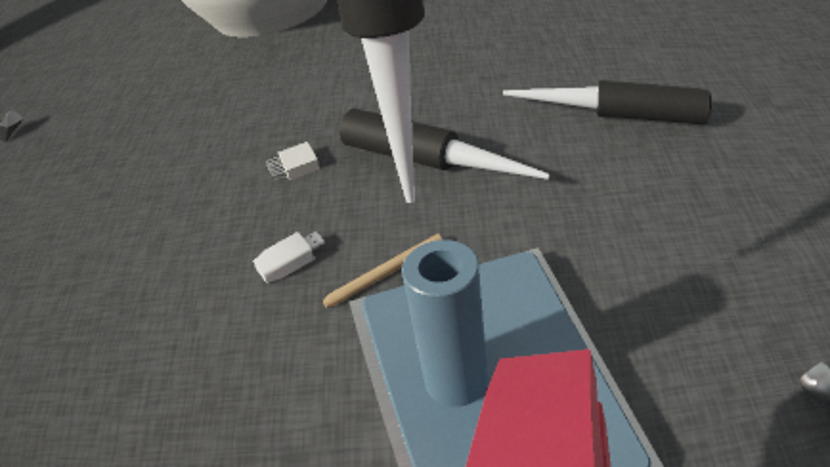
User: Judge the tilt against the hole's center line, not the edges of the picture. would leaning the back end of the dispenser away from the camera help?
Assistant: no

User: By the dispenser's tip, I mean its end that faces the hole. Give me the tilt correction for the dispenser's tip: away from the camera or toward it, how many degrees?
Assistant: Away from the camera, 7°

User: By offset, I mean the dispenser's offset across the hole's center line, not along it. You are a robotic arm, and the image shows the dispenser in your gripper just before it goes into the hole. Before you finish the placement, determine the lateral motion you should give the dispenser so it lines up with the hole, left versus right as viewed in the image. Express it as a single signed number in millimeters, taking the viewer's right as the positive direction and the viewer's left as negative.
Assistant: +5.0 mm

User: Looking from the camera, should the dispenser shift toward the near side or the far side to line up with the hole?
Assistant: Near side

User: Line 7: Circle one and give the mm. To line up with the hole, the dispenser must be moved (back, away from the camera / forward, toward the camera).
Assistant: Forward, toward the camera, 7.8 mm

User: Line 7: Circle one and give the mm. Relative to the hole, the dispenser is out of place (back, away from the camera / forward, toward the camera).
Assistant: Back, away from the camera, 7.8 mm
